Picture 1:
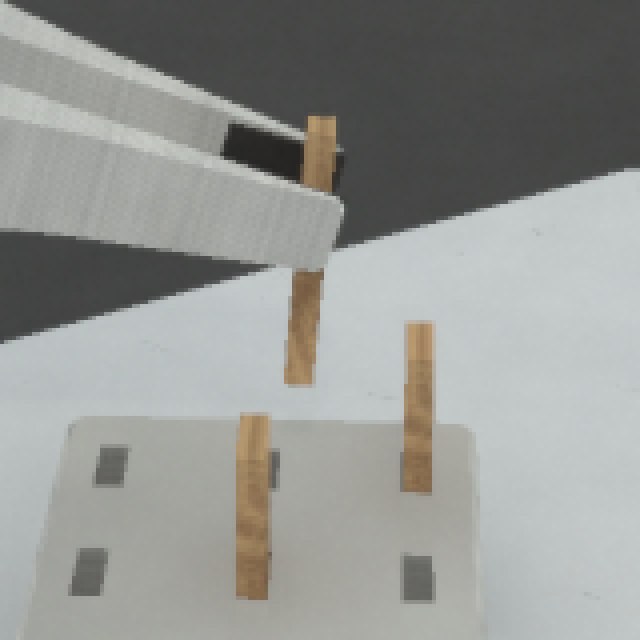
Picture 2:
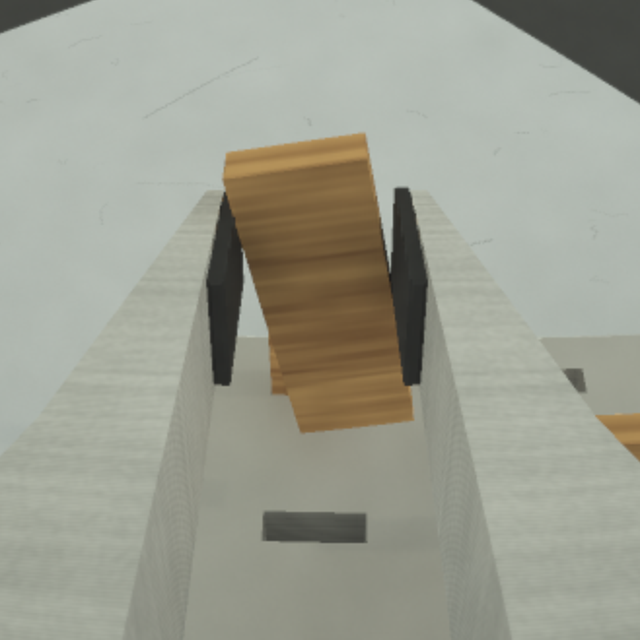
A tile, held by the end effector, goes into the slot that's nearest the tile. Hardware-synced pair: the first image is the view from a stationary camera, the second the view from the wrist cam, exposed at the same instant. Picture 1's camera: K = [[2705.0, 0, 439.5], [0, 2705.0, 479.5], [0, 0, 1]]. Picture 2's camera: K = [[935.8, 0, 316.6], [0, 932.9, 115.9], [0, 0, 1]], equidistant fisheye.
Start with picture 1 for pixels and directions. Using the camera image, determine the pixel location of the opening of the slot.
(264, 469)
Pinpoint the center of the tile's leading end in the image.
(298, 373)
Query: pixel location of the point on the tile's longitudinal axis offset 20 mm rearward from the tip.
(307, 274)
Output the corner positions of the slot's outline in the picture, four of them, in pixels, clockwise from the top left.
(252, 448), (280, 449), (277, 490), (247, 489)
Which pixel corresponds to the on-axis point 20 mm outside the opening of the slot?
(264, 379)
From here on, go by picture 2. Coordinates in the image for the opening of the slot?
(314, 527)
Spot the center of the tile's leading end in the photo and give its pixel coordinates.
(356, 414)
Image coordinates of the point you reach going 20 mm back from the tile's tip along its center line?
(335, 324)
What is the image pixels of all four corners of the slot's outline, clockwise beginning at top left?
(263, 510), (366, 512), (367, 543), (261, 540)
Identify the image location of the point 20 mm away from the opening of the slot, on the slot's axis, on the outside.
(314, 467)
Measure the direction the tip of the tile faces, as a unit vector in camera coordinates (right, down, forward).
[0.18, 0.83, 0.53]
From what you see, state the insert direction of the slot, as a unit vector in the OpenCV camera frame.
[0.00, 0.79, 0.61]
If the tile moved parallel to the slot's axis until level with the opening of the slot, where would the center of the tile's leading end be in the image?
(352, 492)
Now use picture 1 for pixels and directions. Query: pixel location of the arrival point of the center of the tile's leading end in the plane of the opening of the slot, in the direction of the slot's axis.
(298, 484)
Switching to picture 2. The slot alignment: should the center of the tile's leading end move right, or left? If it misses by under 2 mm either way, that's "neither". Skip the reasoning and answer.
Left
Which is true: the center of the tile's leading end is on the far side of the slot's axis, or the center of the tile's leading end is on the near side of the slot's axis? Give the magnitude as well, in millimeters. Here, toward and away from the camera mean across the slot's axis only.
7.1 mm to the far side
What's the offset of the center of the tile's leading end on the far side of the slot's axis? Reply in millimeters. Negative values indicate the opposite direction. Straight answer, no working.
7.1
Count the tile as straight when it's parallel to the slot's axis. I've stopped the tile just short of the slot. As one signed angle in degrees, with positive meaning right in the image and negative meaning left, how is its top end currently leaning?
-10°
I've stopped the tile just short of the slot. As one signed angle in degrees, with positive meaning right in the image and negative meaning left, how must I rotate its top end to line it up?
10°
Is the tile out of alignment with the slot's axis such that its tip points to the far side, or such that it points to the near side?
Near side
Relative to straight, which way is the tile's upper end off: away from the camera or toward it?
Its upper end is off away from the camera.
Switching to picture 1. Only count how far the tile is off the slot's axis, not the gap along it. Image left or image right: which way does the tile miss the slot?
Image right
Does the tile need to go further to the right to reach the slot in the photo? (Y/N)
N
